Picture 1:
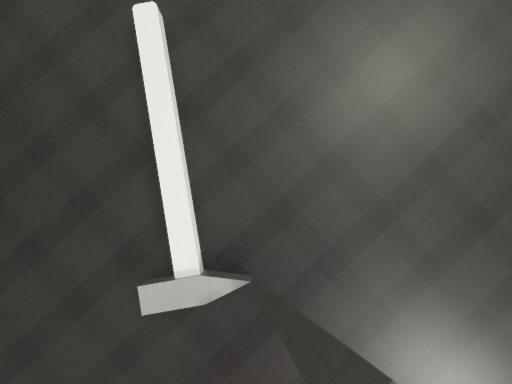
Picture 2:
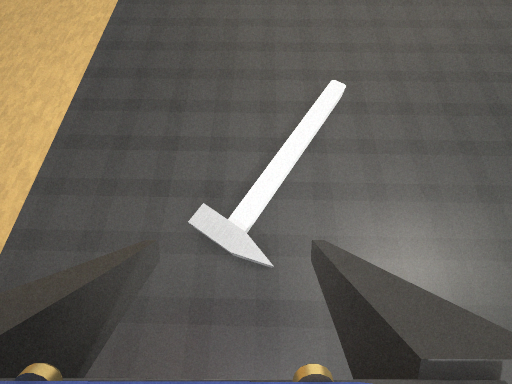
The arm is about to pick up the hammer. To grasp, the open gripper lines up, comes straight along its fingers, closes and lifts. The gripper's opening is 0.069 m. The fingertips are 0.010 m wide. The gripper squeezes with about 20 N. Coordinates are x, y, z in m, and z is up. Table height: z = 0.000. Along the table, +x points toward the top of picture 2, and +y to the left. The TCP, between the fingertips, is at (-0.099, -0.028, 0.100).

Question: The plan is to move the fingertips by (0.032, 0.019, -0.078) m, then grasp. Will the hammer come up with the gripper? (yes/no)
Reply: no
